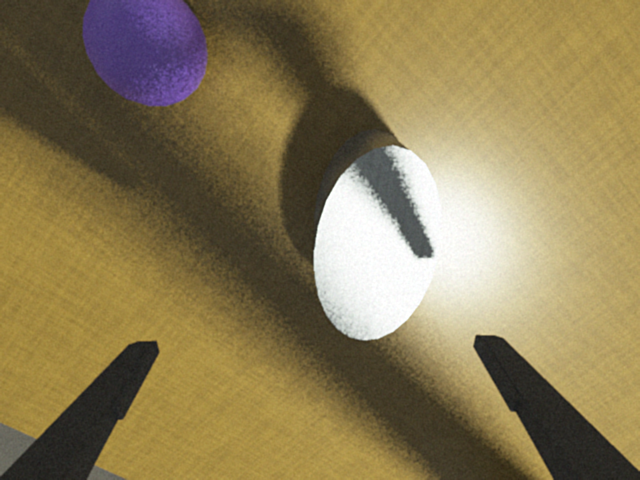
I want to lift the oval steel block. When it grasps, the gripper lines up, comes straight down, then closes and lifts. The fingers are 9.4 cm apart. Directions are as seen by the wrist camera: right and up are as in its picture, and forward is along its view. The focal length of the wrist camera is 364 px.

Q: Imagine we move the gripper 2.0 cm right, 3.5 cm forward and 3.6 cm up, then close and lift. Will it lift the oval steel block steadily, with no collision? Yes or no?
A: Yes
